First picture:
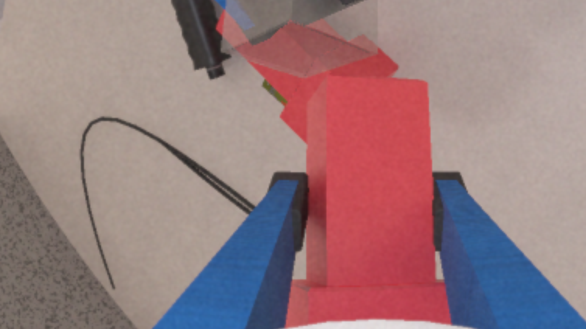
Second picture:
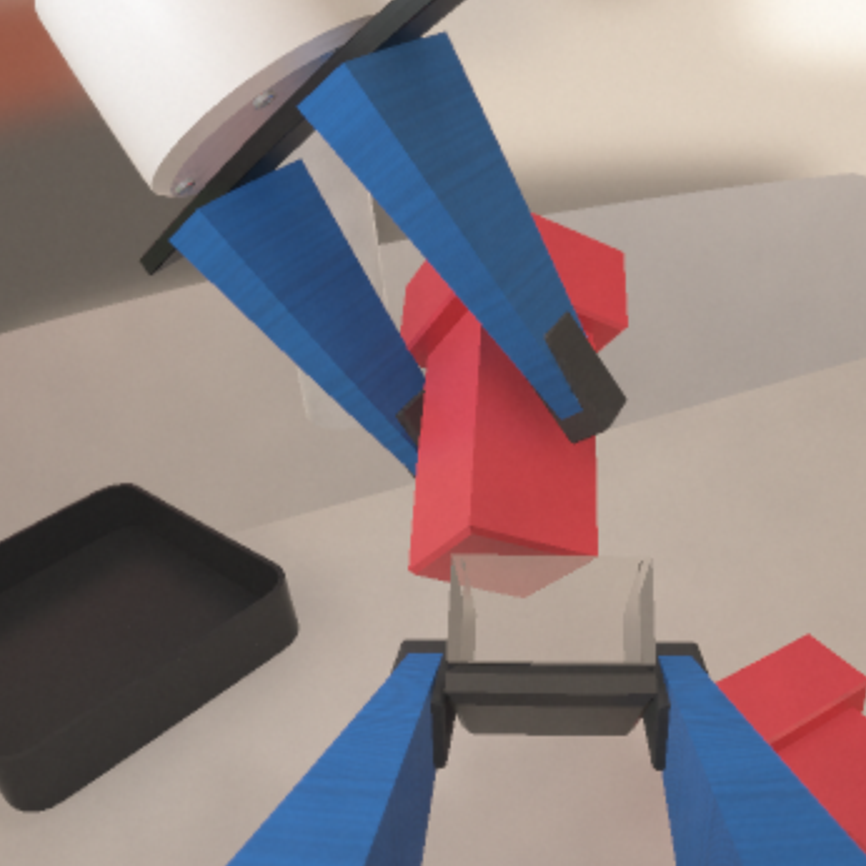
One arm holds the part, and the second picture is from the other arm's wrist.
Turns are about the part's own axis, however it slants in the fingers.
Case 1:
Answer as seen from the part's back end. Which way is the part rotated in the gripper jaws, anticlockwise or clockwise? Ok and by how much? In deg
Clockwise, 15.8°
